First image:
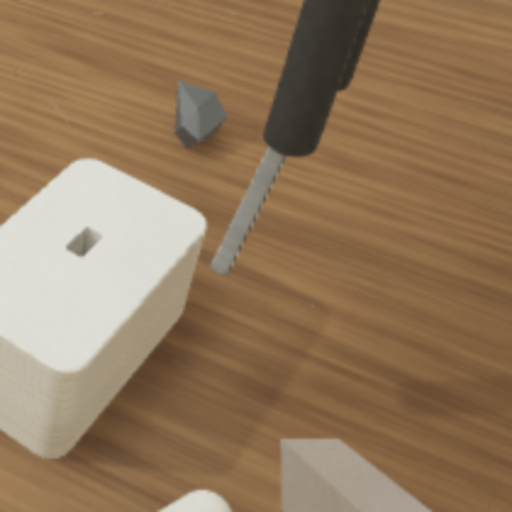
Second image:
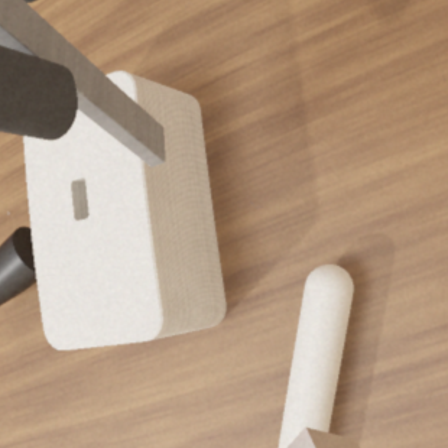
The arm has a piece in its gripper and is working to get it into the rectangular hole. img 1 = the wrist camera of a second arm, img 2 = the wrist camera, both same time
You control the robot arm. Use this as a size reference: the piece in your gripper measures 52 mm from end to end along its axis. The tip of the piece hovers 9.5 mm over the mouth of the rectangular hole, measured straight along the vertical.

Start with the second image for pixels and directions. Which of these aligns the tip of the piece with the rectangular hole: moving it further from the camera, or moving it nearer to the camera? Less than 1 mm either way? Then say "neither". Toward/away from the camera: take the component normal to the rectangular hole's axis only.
further

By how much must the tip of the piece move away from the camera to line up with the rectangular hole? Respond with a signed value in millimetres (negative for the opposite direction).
26.4

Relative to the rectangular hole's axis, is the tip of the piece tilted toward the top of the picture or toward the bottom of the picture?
down

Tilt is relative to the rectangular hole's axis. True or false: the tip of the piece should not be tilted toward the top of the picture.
False

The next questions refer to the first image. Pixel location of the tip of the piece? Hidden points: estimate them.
[222, 265]

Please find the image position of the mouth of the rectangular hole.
[84, 241]

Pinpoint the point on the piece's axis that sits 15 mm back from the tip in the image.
[252, 204]

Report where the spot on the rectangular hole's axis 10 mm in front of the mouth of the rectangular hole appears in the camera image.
[90, 208]

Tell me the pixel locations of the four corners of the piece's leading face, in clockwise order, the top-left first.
[218, 253], [235, 262], [225, 277], [208, 268]

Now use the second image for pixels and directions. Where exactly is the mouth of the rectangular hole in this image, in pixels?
[79, 199]

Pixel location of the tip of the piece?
[157, 147]

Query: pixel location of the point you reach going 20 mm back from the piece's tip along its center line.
[99, 98]

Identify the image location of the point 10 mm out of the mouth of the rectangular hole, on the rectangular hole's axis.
[50, 196]

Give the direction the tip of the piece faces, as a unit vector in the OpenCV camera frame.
[0.28, 0.31, 0.91]

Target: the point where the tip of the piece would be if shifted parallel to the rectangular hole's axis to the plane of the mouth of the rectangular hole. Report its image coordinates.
[183, 152]

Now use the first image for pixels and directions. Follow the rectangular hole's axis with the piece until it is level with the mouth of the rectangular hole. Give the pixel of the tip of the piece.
[212, 297]

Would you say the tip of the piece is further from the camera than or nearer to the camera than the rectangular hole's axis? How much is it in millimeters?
nearer, 6.0 mm

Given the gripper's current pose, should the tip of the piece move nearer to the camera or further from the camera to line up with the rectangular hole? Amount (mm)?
further, 6.0 mm

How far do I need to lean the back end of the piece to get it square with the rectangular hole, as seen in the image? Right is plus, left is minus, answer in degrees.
-9°
